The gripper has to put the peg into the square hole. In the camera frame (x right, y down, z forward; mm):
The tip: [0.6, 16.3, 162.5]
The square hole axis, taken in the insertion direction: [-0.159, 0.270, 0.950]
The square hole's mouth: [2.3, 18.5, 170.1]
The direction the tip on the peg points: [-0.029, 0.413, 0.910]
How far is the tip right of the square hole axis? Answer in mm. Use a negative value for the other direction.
-3.0

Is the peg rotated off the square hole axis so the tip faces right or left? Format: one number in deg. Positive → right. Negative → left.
7

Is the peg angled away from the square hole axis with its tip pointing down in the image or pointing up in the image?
Down
